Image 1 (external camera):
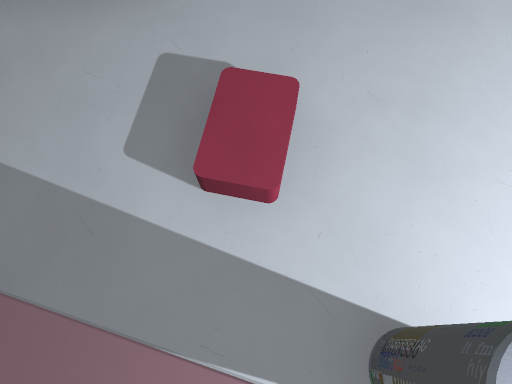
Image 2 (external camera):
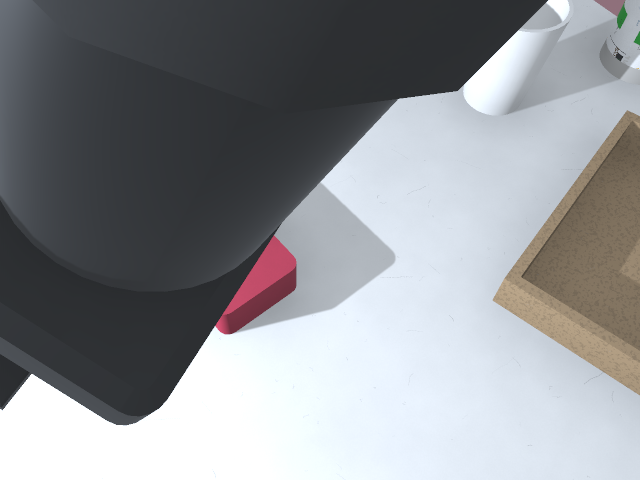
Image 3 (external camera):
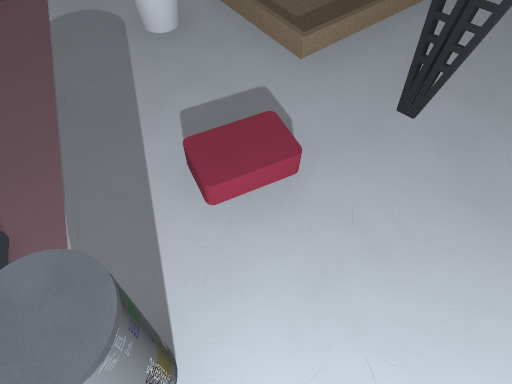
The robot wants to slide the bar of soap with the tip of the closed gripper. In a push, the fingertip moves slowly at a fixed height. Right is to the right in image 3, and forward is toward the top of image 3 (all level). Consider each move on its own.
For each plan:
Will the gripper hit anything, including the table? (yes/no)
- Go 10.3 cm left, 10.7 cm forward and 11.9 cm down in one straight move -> yes
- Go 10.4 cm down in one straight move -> no
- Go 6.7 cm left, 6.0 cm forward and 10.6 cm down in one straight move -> yes
